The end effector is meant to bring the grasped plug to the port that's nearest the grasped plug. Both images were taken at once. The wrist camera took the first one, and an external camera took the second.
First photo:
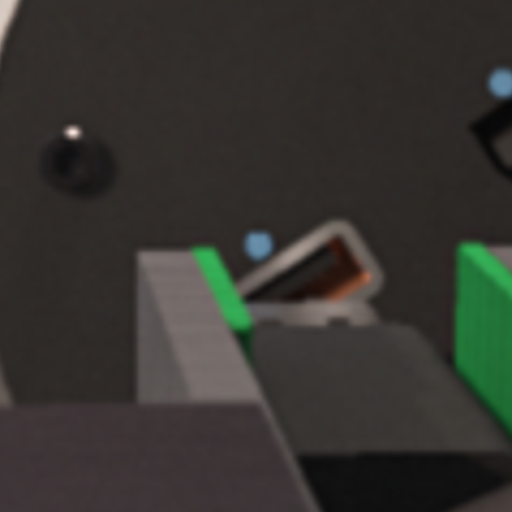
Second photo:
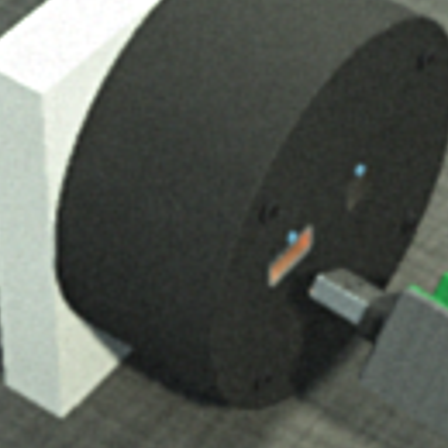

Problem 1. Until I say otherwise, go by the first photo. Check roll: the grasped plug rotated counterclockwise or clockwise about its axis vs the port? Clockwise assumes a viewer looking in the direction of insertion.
clockwise
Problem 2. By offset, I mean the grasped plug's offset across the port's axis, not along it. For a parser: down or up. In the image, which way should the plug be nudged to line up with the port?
up
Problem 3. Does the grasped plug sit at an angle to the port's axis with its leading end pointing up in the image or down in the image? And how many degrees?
up, 4°
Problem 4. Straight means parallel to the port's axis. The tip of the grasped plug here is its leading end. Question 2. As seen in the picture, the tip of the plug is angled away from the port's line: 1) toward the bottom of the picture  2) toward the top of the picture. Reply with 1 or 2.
2
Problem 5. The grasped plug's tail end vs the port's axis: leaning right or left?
right
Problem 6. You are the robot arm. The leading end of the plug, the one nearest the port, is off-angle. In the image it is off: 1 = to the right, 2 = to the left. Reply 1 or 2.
2
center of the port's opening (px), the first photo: (293, 296)
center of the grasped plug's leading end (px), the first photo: (290, 329)
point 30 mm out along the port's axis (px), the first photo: (344, 378)
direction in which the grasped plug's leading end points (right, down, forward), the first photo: [-0.01, -0.18, 0.98]
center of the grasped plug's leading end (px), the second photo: (325, 281)
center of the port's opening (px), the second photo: (290, 255)
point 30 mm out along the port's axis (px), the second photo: (418, 323)
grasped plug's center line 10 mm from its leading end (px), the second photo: (367, 306)
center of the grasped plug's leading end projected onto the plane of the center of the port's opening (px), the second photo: (286, 260)
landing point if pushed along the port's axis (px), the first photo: (277, 306)
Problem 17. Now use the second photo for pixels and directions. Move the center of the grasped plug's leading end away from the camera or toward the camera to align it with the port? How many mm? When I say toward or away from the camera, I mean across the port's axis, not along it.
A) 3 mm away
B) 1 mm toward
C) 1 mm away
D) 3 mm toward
C
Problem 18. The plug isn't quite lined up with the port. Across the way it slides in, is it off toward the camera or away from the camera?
toward
